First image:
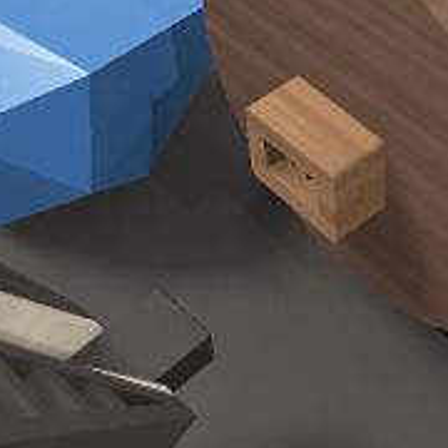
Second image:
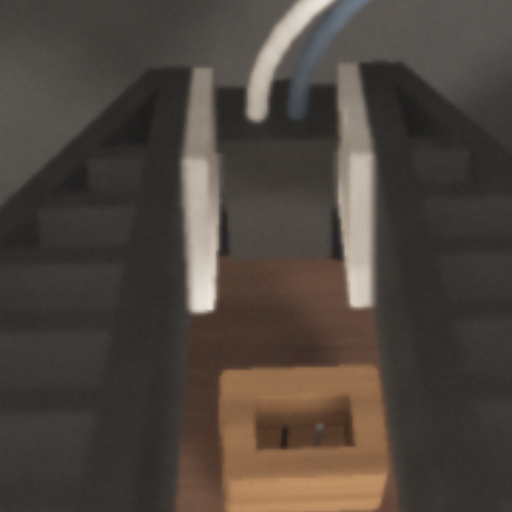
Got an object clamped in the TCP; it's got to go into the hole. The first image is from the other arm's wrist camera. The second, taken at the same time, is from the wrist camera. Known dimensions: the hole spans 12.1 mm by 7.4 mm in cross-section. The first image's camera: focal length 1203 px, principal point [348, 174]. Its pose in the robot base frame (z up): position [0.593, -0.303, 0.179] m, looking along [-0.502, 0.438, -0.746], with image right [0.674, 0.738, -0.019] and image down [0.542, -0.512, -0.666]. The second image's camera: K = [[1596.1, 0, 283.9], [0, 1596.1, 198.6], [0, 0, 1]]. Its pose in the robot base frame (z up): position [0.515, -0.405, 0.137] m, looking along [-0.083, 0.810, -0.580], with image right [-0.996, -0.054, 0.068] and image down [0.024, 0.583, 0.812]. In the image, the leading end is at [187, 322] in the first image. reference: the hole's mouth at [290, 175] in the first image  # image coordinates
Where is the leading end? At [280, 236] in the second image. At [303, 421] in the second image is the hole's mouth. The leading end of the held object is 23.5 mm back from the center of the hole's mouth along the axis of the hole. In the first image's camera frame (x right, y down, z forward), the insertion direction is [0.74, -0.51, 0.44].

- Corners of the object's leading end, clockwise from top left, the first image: [159, 287], [212, 333], [215, 357], [164, 312]
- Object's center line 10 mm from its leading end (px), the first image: [134, 365]
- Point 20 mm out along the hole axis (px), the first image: [183, 247]
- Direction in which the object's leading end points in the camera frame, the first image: [0.69, -0.55, 0.46]
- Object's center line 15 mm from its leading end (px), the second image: [277, 156]
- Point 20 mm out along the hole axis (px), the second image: [314, 337]
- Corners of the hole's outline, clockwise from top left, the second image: [252, 396], [349, 392], [355, 446], [256, 450]
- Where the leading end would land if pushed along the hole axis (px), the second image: [270, 340]
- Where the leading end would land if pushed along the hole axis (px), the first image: [308, 236]
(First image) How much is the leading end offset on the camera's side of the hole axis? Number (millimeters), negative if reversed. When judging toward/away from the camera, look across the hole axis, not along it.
-7.7
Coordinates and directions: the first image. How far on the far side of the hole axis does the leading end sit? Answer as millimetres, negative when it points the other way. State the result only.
+7.7
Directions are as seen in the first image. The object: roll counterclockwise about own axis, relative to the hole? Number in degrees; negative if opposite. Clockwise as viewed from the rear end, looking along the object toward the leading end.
-3
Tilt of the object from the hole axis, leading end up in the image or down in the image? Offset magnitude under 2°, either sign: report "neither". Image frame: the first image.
Up
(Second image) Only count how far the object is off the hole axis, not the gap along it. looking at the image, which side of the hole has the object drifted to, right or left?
left
